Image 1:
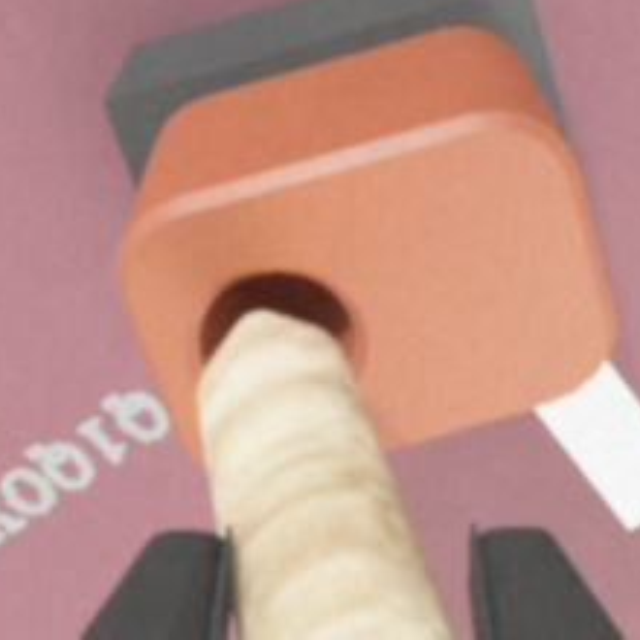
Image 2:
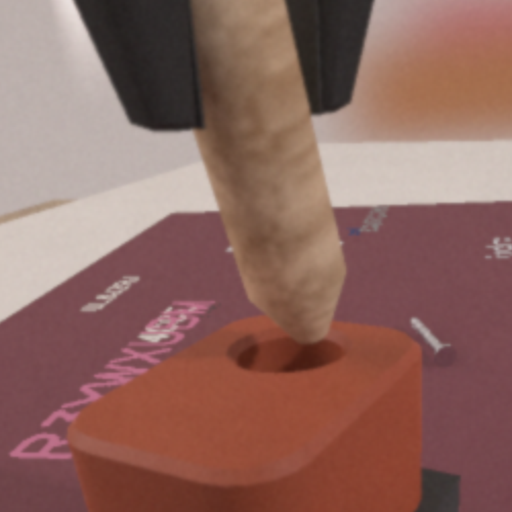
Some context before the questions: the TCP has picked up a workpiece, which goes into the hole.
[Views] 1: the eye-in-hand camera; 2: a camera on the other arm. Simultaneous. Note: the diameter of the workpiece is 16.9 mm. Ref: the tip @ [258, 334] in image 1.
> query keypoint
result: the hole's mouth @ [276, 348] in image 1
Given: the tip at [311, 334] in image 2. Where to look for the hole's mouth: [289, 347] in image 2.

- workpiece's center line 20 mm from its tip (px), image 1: [292, 452]
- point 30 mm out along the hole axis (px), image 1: [263, 546]
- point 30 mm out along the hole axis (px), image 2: [271, 166]
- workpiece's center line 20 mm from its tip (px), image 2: [280, 224]
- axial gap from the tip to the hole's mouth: 2.8 mm
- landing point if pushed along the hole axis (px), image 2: [312, 349]
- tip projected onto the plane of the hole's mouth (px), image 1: [259, 320]
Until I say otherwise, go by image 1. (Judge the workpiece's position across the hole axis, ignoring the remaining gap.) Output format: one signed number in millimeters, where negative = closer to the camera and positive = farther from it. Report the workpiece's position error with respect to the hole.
-3.8
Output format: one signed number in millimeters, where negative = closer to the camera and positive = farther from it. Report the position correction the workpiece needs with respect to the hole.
3.8
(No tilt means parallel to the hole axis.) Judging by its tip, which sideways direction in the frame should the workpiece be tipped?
Right
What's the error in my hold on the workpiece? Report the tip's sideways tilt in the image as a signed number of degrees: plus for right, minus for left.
-13°
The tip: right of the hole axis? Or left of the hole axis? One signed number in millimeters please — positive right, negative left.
-2.3
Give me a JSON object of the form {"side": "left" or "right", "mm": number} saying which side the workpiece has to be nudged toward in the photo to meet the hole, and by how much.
{"side": "right", "mm": 2.3}
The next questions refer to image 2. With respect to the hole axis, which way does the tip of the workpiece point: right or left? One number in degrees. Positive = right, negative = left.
10
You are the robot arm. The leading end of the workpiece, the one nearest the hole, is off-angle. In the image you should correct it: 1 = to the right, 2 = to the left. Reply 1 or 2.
2
